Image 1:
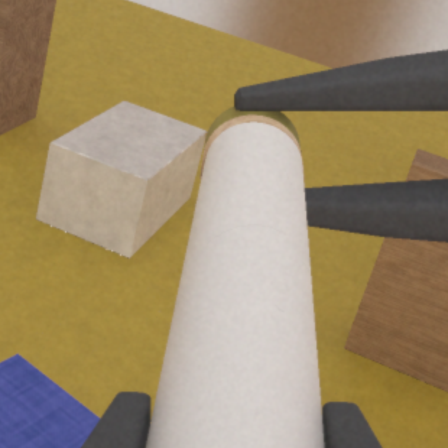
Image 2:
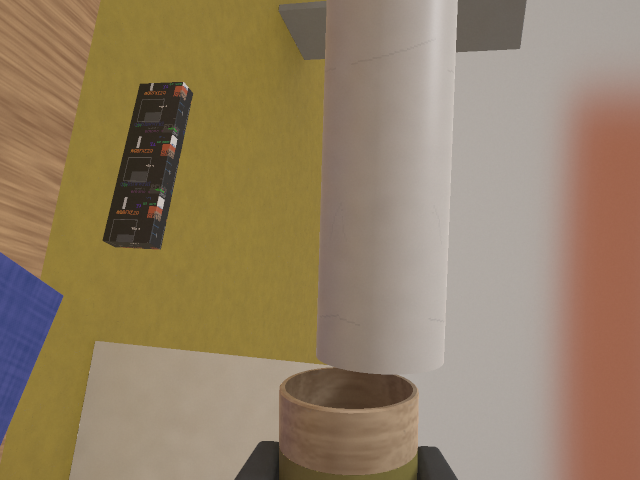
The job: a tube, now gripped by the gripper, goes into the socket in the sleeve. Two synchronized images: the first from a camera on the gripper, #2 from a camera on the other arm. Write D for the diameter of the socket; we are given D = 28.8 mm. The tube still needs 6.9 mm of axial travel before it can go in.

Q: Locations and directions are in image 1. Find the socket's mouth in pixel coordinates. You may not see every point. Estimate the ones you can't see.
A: [251, 178]

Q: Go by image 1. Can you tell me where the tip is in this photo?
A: [253, 167]

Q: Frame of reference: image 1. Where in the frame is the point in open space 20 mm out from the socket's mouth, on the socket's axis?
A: [251, 209]

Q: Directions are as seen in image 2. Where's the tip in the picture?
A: [379, 357]

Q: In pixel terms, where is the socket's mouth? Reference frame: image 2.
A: [348, 386]

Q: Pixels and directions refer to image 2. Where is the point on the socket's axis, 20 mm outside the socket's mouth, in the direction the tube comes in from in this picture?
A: [349, 298]

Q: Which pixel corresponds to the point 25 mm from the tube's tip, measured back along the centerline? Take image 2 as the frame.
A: [382, 245]

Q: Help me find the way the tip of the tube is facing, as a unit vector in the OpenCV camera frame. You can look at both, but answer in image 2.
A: [-0.03, 1.00, 0.04]

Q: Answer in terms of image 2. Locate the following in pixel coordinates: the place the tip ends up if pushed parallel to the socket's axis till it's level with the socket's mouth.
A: [378, 387]

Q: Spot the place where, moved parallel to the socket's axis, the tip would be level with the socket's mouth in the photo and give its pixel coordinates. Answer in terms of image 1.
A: [253, 158]

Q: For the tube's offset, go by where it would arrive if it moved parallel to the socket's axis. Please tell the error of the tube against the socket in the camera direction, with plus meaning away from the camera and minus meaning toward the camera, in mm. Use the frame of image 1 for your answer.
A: -6.7 mm

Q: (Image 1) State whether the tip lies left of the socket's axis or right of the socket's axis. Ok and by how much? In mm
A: 0.4 mm right

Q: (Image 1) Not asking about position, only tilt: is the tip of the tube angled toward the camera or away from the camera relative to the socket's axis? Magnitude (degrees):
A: 1 degree away

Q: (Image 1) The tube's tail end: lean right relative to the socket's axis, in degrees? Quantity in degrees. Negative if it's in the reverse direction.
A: -1

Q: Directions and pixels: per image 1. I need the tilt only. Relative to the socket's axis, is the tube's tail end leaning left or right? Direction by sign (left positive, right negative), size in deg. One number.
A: 1

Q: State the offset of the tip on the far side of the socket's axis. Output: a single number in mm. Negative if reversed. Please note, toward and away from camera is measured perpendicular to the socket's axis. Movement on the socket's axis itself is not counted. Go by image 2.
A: -0.1
